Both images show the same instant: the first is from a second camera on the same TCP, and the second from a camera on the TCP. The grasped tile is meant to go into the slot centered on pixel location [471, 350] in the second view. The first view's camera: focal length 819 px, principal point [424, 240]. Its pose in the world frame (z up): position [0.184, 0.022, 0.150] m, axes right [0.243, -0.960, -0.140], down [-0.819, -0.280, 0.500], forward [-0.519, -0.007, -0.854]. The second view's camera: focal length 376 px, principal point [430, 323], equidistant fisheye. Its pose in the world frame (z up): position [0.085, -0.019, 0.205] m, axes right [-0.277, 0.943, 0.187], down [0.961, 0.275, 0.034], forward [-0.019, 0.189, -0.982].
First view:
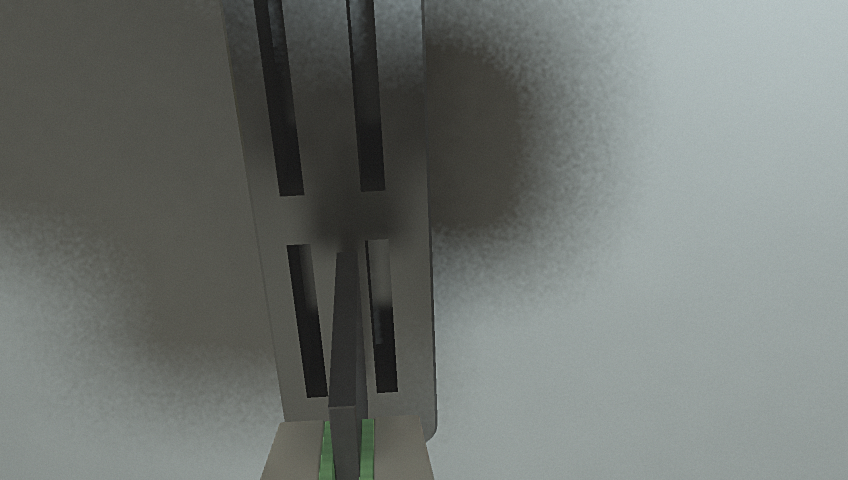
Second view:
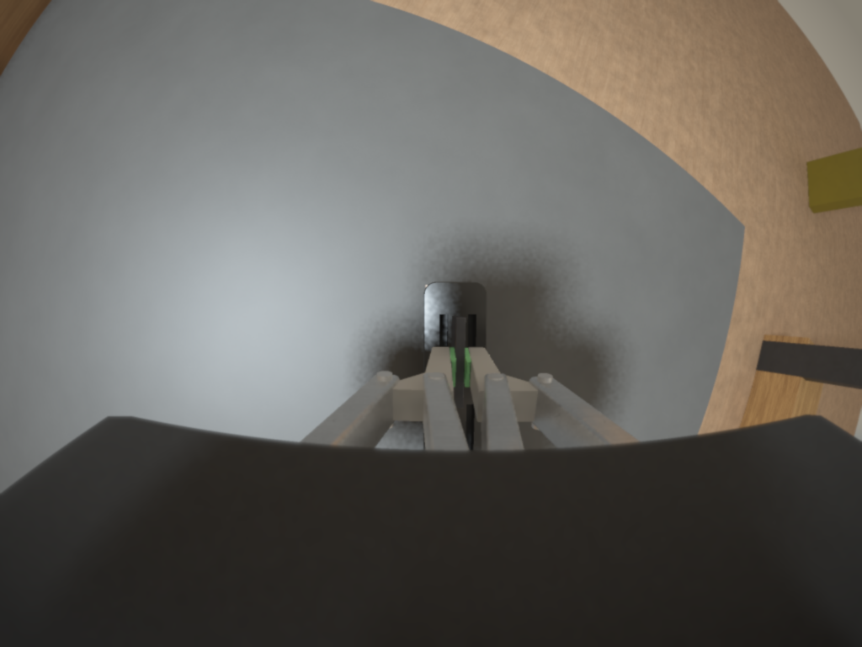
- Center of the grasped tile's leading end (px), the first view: [353, 332]
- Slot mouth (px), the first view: [308, 325]
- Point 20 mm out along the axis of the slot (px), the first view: [301, 398]
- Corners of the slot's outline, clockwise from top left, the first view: [286, 245], [310, 243], [328, 396], [306, 398]
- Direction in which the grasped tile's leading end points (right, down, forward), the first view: [-0.06, -0.50, 0.86]
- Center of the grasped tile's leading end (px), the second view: [454, 352]
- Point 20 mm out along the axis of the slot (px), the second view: [476, 355]
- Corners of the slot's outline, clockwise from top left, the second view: [467, 314], [476, 314], [475, 385], [466, 385]
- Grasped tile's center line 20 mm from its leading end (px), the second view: [457, 357]
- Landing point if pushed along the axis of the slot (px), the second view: [454, 351]
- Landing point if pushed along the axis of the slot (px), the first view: [353, 320]
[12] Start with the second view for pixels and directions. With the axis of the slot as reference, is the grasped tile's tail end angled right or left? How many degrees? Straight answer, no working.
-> 0 deg
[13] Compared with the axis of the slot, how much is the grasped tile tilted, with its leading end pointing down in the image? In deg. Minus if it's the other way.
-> 0
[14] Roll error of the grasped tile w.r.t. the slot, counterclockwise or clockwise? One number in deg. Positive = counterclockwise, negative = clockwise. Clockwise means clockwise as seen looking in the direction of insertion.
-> -1
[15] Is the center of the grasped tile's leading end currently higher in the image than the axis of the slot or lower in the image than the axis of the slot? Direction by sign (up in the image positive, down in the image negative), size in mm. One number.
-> -0.5
